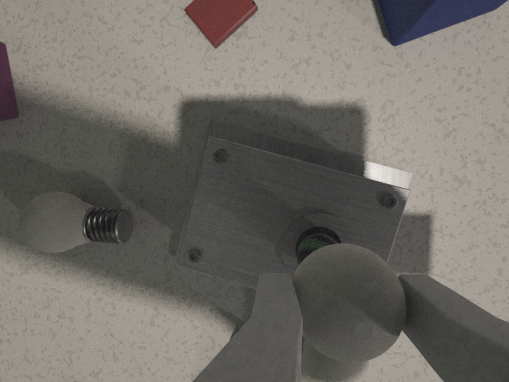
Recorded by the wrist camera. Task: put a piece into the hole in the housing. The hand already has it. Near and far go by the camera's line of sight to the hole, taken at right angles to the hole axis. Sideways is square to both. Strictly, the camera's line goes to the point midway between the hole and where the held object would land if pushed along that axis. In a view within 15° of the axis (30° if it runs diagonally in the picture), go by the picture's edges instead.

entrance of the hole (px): (319, 250)
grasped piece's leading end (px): (318, 254)
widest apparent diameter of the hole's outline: 48 px
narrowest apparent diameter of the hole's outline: 46 px
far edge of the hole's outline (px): (327, 271)
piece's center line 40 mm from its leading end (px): (361, 326)
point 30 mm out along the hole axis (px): (332, 282)
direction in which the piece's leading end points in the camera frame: [0.00, -0.14, 0.99]
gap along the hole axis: 4 mm
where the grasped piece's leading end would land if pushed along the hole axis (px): (316, 250)
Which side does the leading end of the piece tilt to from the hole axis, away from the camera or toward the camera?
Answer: toward
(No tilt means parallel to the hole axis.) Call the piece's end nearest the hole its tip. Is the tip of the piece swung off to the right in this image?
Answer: No.
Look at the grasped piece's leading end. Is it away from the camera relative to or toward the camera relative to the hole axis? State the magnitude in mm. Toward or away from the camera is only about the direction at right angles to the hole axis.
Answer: 0 mm
